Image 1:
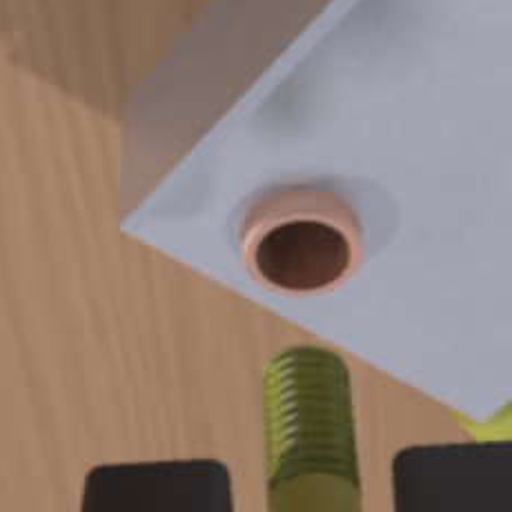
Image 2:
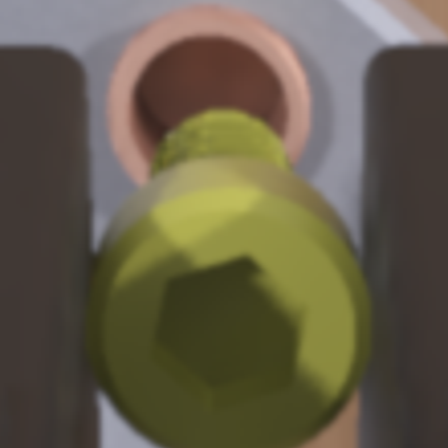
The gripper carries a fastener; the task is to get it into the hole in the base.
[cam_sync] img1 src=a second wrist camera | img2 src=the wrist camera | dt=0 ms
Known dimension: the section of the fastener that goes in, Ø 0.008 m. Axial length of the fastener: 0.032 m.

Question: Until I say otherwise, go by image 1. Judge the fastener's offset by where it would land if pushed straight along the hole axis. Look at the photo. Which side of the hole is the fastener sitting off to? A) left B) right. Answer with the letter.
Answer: A

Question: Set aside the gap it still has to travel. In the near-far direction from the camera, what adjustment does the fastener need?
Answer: Move it farther from the camera.

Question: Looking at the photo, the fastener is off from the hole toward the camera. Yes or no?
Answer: Yes
